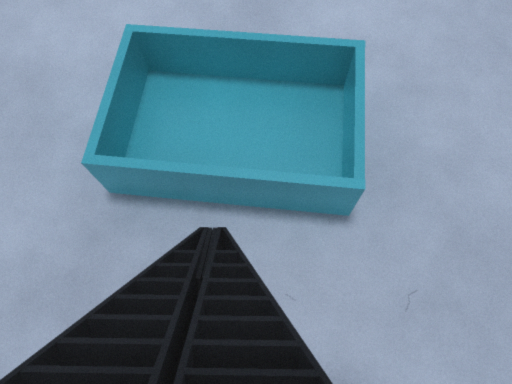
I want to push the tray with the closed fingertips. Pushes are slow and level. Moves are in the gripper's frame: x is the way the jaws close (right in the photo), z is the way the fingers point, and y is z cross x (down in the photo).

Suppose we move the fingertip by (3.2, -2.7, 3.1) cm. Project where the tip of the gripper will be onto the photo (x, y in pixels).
(300, 147)

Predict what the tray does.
It slides, and turns counterclockwise by about 20° (seen from above).
